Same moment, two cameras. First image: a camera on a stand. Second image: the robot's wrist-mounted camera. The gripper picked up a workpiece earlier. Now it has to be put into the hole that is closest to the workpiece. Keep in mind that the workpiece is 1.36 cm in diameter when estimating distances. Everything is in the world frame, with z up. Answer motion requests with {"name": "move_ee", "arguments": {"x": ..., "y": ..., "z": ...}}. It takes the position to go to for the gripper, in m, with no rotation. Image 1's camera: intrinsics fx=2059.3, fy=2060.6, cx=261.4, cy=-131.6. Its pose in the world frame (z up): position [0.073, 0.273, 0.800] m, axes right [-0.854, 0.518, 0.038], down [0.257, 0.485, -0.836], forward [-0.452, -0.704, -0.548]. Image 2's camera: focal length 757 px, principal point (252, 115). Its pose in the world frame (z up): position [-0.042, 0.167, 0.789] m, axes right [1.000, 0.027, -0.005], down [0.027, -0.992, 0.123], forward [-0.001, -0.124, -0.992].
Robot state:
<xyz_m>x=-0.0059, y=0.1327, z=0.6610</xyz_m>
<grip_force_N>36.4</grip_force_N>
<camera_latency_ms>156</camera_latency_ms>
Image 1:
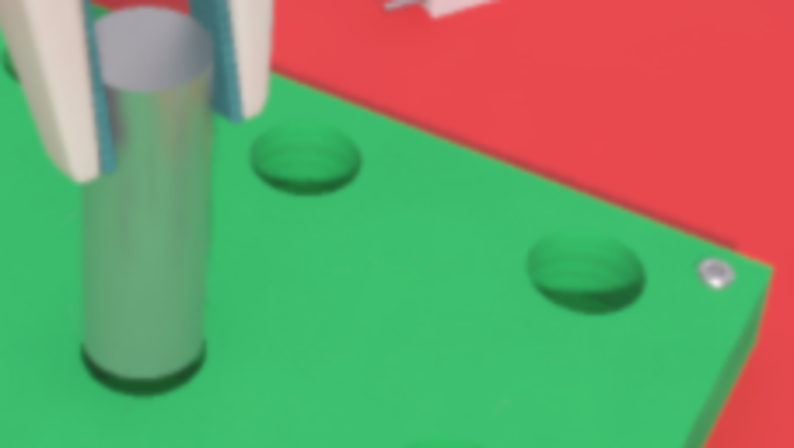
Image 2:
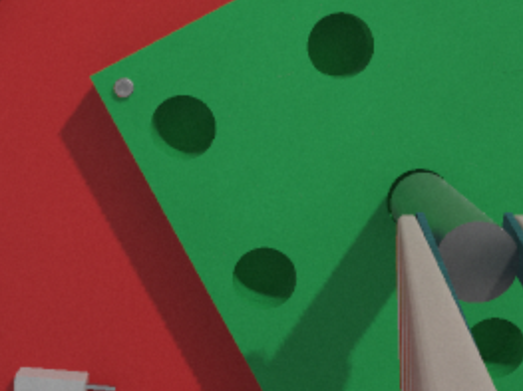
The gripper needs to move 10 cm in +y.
{"name": "move_ee", "arguments": {"x": -0.0059, "y": 0.2327, "z": 0.6610}}
